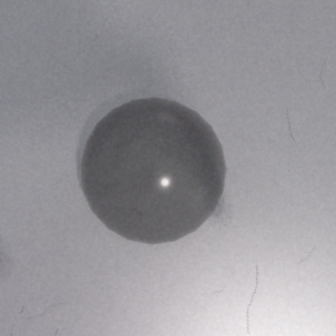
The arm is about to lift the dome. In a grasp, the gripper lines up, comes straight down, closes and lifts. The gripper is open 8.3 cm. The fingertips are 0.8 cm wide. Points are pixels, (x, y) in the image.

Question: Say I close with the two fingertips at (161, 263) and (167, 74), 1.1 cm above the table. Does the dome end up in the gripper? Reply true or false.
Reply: true
